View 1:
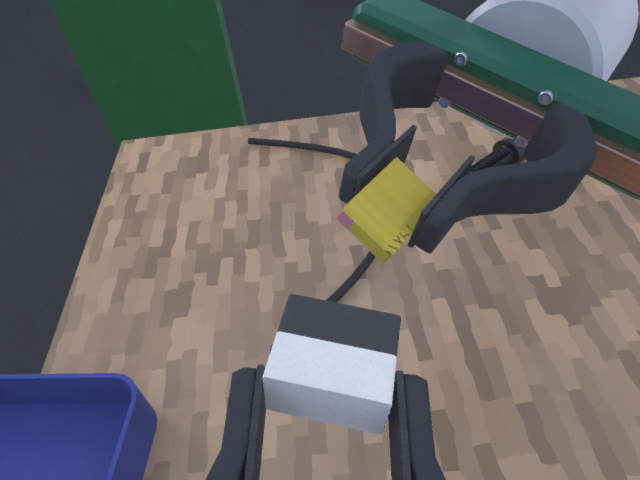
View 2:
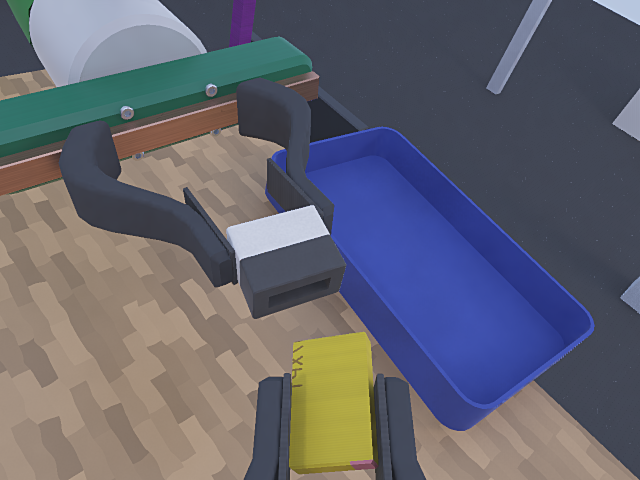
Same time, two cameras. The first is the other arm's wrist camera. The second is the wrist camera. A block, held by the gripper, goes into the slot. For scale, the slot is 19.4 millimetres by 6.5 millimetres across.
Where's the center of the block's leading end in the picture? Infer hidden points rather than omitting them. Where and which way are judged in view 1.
[362, 236]

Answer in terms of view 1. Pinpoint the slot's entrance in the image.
[342, 321]

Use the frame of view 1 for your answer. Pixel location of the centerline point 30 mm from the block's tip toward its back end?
[414, 182]

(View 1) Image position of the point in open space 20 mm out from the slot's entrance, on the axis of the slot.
[353, 265]

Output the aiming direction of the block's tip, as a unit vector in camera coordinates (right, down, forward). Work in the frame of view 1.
[-0.59, 0.57, -0.58]

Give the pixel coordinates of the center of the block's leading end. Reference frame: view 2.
[331, 340]

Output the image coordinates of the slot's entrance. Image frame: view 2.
[299, 292]

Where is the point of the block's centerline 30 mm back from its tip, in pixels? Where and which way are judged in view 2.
[333, 468]

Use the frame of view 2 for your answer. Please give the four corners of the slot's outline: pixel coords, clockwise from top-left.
[269, 297], [331, 277], [328, 288], [268, 308]

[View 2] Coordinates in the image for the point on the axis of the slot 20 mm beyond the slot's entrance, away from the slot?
[328, 352]

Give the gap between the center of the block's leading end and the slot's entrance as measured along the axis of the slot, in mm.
21.3 mm

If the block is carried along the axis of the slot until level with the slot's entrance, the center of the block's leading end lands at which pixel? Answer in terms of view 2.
[299, 273]

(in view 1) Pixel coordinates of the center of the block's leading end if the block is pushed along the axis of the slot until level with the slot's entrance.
[350, 296]

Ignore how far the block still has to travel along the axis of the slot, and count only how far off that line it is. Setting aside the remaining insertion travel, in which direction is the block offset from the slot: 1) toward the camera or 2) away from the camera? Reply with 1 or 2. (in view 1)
1

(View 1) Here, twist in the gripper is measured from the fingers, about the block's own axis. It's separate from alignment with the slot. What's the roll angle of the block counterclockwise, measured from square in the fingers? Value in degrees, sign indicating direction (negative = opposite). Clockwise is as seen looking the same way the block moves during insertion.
+18

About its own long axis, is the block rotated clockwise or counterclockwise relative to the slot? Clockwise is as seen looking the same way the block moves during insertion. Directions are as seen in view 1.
counterclockwise

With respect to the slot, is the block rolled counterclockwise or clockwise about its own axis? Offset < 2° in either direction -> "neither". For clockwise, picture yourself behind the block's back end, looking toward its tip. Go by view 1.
counterclockwise
